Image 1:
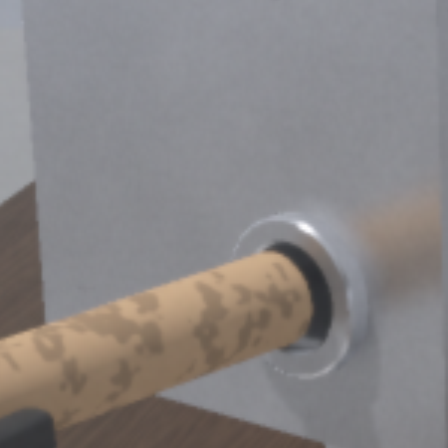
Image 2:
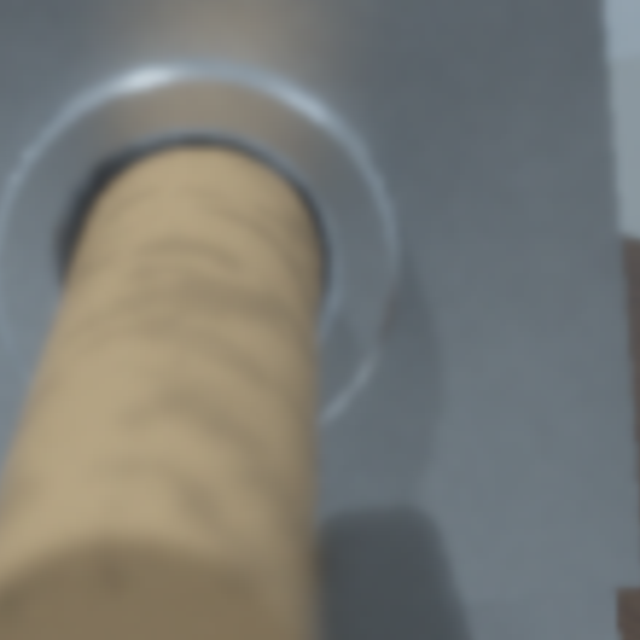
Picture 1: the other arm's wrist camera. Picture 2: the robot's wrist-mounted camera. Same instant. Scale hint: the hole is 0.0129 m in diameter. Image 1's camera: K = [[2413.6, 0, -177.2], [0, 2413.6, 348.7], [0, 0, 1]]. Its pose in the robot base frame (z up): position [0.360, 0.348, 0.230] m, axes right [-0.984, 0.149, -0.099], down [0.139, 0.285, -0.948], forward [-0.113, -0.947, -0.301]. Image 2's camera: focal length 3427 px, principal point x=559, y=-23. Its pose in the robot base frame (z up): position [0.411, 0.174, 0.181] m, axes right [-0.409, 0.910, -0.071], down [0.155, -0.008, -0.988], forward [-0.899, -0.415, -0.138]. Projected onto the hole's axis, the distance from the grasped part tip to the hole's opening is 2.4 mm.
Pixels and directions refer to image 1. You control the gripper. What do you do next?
It's lined up and straight, so guide it straight in.
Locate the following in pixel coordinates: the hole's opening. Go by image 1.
x=287, y=298
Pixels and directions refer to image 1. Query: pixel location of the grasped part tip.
x=275, y=298
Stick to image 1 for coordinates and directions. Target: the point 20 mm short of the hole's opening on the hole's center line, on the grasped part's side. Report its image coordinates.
x=162, y=342
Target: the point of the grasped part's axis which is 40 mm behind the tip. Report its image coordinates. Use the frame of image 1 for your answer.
x=11, y=391
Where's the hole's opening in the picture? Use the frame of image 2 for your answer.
x=195, y=271
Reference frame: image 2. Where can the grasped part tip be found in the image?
x=200, y=267
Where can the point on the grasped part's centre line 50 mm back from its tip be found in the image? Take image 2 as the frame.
x=141, y=608
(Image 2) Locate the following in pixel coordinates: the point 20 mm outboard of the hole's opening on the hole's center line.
x=177, y=376
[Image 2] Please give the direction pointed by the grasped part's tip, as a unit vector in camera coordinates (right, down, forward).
[-0.07, -0.13, 0.99]
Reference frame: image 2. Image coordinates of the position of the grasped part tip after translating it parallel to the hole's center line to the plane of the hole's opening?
x=201, y=256
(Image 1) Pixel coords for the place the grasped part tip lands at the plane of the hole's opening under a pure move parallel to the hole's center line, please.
x=289, y=293
